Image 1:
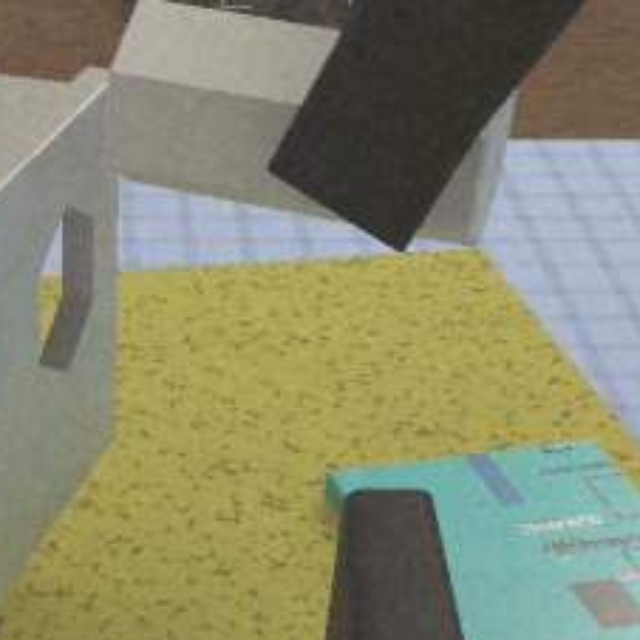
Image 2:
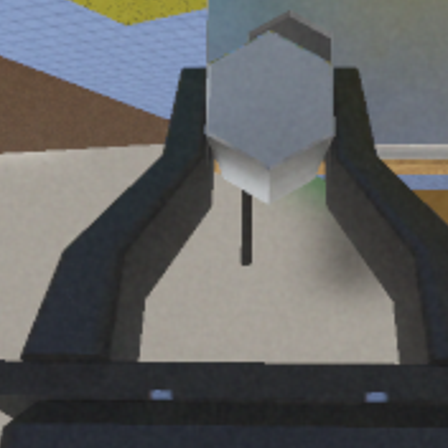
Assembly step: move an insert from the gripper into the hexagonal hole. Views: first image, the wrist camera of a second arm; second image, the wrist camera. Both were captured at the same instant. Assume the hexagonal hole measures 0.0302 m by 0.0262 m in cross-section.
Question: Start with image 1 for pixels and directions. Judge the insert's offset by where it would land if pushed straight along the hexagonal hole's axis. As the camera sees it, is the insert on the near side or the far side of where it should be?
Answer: the near side

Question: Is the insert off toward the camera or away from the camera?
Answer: toward the camera

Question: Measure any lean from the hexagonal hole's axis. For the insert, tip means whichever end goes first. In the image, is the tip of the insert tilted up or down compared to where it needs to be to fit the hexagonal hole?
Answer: up

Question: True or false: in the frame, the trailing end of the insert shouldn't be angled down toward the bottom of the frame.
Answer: True

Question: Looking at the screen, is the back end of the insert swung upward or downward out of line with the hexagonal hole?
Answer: downward

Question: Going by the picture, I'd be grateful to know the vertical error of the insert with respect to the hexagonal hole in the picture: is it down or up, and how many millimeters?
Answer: Up, 32.5 mm

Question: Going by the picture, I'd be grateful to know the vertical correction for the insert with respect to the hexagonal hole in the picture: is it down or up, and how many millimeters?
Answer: Down, 32.5 mm
